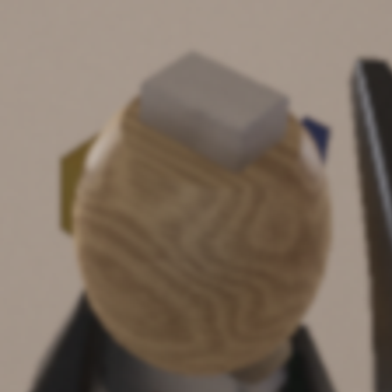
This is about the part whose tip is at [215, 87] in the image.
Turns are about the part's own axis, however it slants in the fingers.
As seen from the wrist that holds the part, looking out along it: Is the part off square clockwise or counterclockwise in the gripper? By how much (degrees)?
29° counterclockwise

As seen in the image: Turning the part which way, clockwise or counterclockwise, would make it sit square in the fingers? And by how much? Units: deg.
29° counterclockwise
